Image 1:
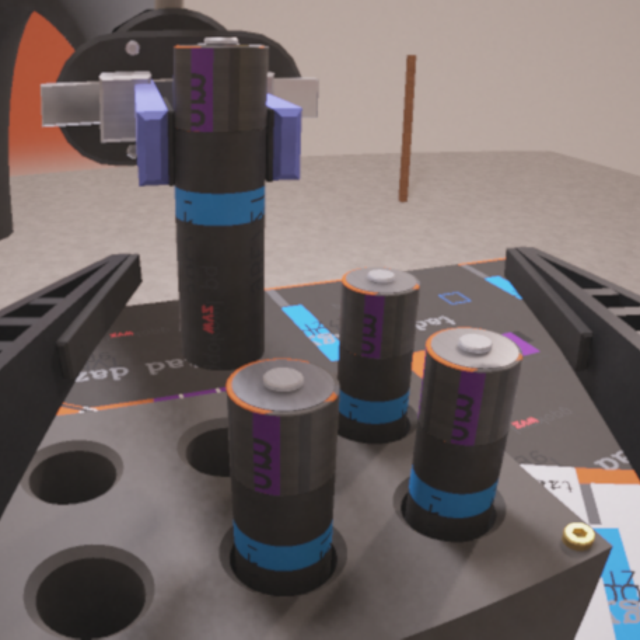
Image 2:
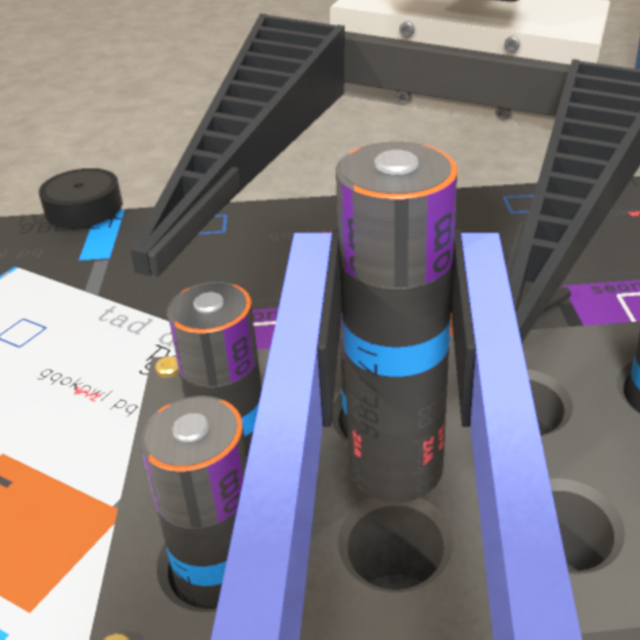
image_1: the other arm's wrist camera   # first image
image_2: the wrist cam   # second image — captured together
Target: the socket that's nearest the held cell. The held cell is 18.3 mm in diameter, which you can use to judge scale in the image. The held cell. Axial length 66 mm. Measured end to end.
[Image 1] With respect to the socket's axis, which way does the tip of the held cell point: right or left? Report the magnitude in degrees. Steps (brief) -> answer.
Tip at (223, 351)
50 mm back along its center line: (220, 121)
If it were straight, that would be at (219, 121)
The difference has a component of 0.4 px right
At about 5.09 px/mm, that's 0.4 / 5.09 = 0.1 mm
Its back end leans asin(0.1 / 50) = 0° that way
=> 0°

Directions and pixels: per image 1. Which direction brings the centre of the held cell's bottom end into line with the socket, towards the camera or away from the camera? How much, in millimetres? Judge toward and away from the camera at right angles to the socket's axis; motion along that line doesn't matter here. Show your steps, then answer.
Image 1: tip at (223, 351), socket at (228, 445)
Image 2: tip at (396, 466), socket at (395, 539)
Let g be the gap along the axis, d the offset away from image 1's camera, and s the offset to the right in image 1
s ≈ -0.3 mm
In image 1 it looks 20.5 mm out along the axis: 0.82 g + 0.58 d = 20.5
In image 2 it looks 13.5 mm out along the axis: 0.59 g - 0.8 d + 0.11 s = 13.5
Solving: g = 24.3 mm, d = 1.0 mm
=> 1.0 mm towards

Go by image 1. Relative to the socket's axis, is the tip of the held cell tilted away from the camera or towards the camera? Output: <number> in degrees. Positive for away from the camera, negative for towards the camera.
+1
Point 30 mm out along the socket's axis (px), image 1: (223, 330)
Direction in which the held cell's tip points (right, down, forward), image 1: [-0.04, 0.94, 0.33]
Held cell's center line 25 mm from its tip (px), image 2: (396, 368)
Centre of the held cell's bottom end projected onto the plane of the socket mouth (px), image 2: (396, 544)
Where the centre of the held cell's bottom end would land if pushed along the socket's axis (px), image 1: (227, 442)

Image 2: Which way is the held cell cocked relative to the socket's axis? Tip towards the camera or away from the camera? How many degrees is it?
1° towards

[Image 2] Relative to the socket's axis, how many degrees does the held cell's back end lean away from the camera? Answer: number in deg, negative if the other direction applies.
+1

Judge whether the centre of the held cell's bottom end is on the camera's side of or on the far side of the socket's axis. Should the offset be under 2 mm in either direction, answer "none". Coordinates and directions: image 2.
none

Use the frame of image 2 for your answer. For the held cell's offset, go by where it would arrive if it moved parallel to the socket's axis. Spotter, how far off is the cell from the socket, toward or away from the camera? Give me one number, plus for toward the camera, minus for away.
+1.1 mm
